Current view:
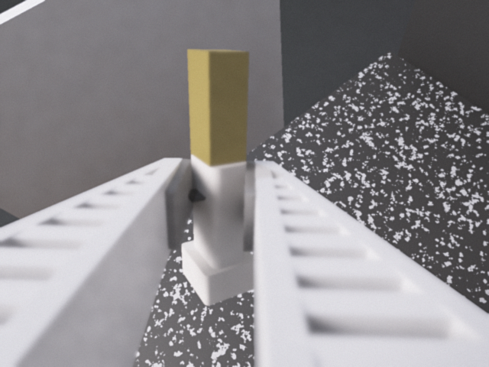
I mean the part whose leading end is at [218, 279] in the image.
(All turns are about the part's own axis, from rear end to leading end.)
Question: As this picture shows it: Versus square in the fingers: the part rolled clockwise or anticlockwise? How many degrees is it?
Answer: anticlockwise, 31°
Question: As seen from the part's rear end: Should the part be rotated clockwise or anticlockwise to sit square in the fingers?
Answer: clockwise
